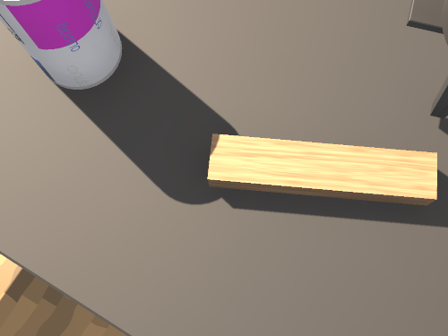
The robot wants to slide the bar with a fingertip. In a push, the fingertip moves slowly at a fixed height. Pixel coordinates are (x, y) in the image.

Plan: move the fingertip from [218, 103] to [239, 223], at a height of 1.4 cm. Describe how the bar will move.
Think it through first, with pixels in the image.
In the image, it goes mostly down.
The center of mass is at [320, 170].
The push's line passes left of the center of mass.
Pushing down, left of the center of mass, turns it counterclockwise.
Answer: It slides, and turns counterclockwise by about 40° (seen from above).
